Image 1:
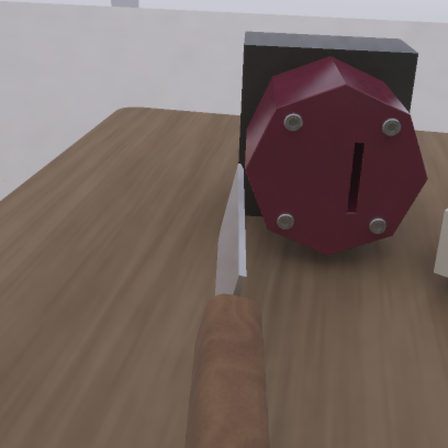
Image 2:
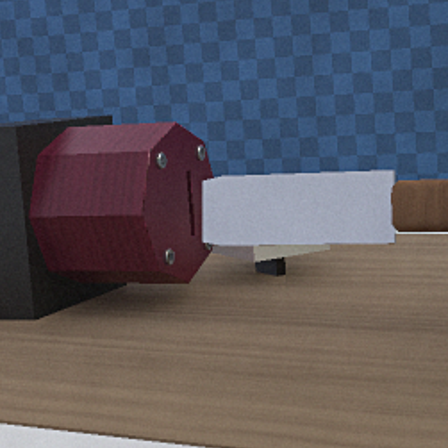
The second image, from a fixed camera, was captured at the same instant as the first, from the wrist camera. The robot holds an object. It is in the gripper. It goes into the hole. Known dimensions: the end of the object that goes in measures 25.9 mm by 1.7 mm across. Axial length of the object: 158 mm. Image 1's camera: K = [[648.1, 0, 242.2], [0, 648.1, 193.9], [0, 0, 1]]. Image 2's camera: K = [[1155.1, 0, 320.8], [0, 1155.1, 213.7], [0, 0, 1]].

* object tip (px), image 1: (230, 195)
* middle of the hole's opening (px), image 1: (355, 178)
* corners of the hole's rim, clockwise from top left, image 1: (355, 143), (364, 143), (356, 213), (347, 212)
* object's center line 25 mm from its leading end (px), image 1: (230, 228)
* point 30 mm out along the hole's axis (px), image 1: (368, 211)
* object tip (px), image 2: (203, 211)
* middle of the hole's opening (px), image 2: (191, 204)
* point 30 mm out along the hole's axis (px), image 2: (256, 202)
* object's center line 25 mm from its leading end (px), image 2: (264, 209)
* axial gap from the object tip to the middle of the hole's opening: 29 mm
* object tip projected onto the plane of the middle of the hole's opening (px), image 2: (136, 212)
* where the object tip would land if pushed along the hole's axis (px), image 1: (233, 166)

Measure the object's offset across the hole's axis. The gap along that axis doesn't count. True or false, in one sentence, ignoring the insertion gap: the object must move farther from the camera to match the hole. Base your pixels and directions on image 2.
True, it must move farther from the camera.

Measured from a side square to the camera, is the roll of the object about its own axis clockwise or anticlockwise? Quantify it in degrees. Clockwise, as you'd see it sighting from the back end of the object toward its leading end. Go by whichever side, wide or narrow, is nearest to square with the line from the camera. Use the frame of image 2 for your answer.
5° clockwise

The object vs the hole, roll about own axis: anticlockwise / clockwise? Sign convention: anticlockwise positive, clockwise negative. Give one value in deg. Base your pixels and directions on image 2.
-12

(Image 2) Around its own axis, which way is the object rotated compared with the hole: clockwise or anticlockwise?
clockwise

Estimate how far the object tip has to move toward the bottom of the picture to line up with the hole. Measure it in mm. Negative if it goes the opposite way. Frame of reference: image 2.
-3

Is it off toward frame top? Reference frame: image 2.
No

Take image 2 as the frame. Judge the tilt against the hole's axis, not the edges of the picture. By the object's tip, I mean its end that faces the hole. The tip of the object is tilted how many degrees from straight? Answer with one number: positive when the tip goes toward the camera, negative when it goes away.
+2°

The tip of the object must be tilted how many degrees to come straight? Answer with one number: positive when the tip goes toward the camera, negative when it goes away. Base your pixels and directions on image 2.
-2°
